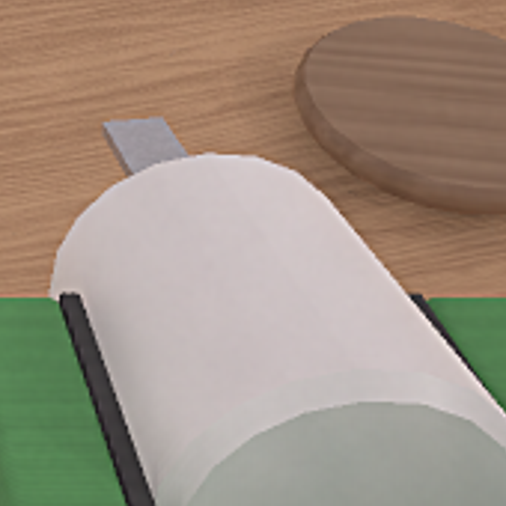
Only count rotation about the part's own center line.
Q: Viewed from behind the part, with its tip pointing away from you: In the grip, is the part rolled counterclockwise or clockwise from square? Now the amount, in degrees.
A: Counterclockwise, 5°
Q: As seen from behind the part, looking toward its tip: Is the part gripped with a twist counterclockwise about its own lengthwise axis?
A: Yes
